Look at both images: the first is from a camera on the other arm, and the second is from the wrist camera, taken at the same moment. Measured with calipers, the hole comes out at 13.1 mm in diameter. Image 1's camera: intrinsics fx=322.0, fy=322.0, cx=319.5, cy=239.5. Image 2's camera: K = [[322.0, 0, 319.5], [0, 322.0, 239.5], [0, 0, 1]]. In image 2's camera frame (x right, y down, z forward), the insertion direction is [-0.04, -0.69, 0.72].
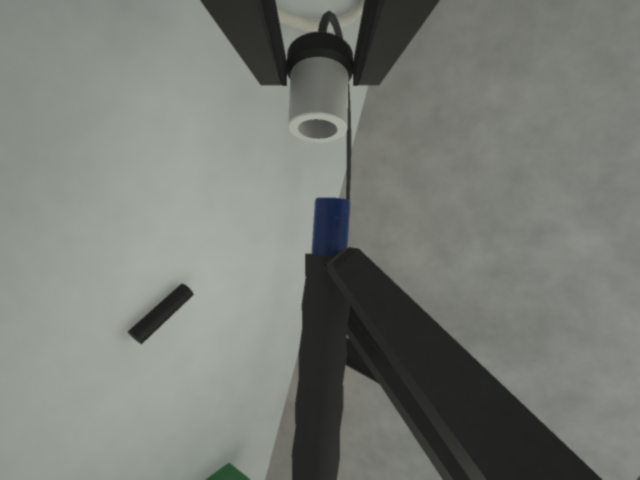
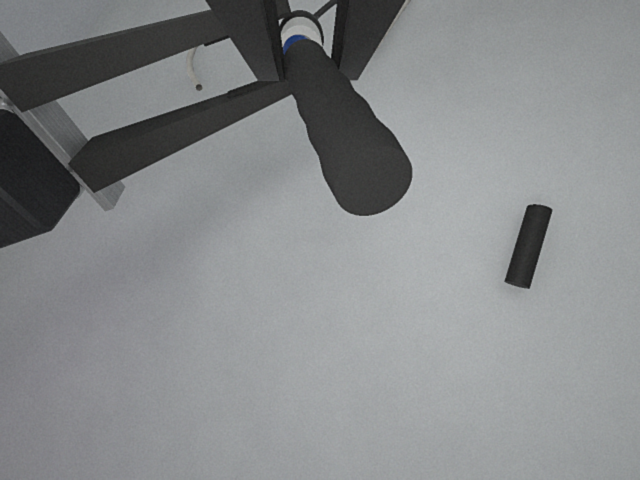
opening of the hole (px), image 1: (317, 129)
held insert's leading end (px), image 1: (332, 199)
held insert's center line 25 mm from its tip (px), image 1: (327, 278)
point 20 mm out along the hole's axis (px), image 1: (315, 188)
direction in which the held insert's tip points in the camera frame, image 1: [0.07, -1.00, 0.00]
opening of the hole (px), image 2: (300, 51)
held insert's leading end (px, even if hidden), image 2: (297, 52)
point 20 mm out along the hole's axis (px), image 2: (300, 65)
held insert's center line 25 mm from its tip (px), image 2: (309, 72)
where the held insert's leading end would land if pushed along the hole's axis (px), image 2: (297, 36)
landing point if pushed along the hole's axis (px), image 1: (334, 130)

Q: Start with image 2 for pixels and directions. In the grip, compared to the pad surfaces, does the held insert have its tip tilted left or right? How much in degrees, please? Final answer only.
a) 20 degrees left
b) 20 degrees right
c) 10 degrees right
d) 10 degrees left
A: d

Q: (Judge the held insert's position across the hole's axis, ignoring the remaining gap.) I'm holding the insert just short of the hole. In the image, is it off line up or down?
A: up

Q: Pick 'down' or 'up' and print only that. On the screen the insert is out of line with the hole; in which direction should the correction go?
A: down

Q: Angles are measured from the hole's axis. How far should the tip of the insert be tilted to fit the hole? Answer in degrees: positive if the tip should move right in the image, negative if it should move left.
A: +9°

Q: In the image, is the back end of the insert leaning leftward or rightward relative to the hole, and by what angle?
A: Rightward, 9°

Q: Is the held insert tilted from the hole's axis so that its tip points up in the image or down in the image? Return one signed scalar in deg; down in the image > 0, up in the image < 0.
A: 0

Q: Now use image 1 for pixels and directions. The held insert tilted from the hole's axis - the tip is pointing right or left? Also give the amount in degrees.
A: right, 2 degrees

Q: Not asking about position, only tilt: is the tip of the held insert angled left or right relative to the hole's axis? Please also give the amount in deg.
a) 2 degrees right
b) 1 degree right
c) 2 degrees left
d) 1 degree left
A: a
